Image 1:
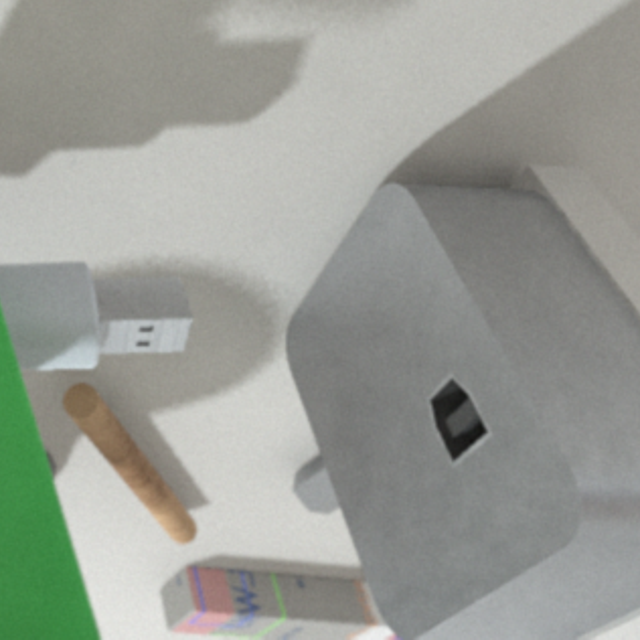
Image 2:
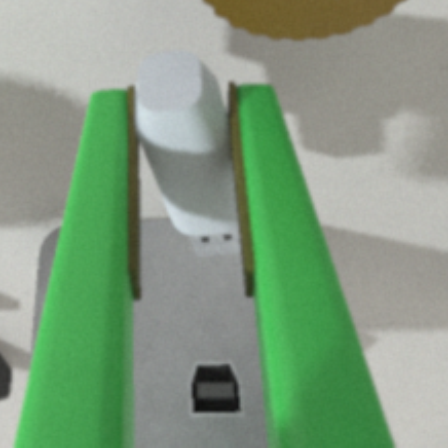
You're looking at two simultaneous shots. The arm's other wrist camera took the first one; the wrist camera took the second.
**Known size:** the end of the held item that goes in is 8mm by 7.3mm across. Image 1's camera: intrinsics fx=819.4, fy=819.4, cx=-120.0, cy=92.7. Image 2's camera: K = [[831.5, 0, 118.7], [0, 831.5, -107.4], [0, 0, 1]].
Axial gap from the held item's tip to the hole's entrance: 32.3 mm
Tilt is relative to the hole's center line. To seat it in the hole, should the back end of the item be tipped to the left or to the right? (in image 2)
right
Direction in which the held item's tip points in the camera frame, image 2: [0.24, 0.74, 0.63]
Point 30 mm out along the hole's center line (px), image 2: x=209, y=316
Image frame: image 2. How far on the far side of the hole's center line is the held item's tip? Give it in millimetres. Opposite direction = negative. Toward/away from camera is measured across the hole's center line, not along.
12.0
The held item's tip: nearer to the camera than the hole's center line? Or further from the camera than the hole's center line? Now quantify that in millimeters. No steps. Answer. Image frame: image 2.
12.0 mm further
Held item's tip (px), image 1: x=182, y=311
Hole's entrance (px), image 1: x=455, y=417
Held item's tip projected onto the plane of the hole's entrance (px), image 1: x=422, y=322
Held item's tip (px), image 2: x=220, y=232
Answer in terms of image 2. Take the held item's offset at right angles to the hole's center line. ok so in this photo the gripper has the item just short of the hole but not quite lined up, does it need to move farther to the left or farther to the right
farther to the left
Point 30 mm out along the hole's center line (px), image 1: x=217, y=406
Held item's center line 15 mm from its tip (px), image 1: x=69, y=314
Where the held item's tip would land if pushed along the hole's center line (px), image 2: x=224, y=317
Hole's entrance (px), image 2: x=215, y=388
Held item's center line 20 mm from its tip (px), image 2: x=198, y=167
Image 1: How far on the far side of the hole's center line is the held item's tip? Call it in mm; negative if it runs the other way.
3.9
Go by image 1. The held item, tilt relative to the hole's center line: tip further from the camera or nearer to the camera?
Nearer
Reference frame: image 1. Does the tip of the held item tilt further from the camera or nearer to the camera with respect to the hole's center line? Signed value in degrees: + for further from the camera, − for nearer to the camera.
-6.8
